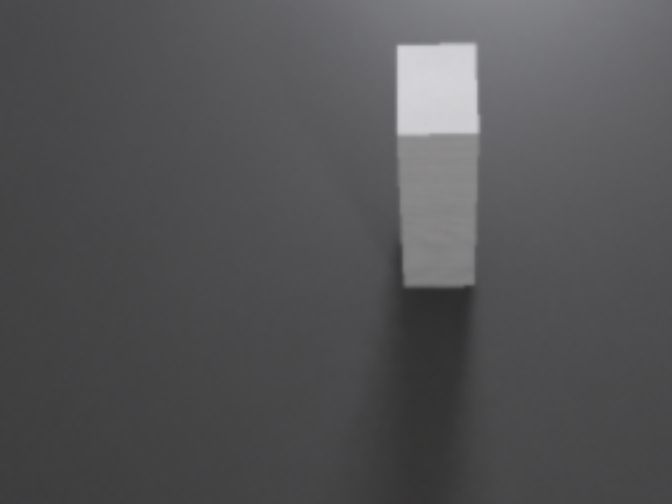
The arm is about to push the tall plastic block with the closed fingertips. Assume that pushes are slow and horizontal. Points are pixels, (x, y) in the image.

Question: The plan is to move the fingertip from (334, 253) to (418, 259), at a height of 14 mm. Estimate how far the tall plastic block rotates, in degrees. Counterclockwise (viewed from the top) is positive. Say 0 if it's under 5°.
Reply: 18
